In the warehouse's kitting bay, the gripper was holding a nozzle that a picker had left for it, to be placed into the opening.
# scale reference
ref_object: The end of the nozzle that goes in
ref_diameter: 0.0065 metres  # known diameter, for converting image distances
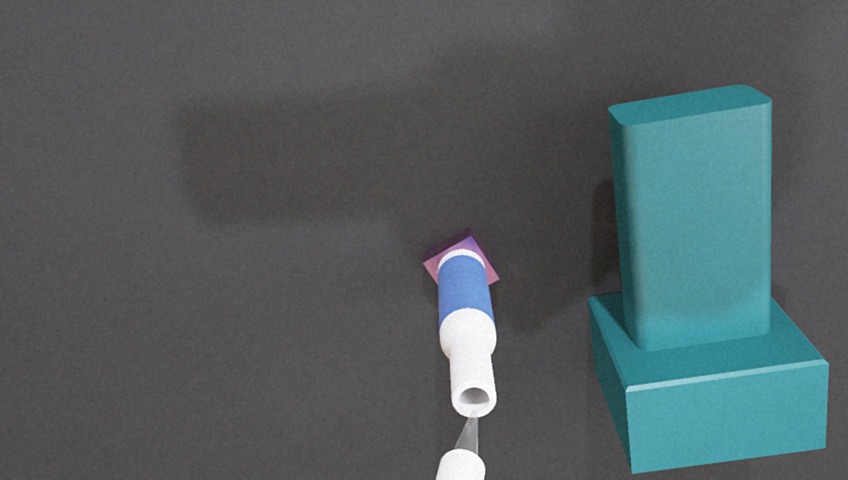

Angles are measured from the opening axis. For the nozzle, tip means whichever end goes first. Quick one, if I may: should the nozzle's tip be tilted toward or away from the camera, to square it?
Toward
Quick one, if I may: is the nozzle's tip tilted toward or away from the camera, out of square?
Away
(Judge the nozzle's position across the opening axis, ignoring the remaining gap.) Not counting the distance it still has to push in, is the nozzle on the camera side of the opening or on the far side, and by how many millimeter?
On the far side, 2.1 mm.
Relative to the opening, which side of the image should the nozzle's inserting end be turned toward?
Left
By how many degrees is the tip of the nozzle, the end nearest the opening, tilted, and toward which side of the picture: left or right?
10.6° to the right
